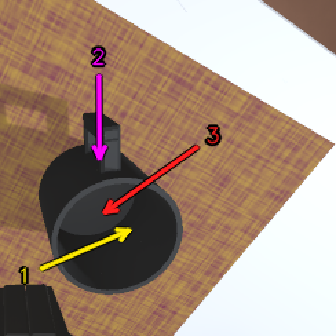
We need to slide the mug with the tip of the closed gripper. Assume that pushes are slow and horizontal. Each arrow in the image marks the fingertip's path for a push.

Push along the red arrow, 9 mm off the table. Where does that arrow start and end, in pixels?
From (196, 147) to (105, 212)

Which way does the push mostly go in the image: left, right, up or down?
left

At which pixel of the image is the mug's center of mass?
(98, 202)

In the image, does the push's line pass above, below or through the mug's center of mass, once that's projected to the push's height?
Below it

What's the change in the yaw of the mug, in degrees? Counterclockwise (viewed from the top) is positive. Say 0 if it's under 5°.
-48
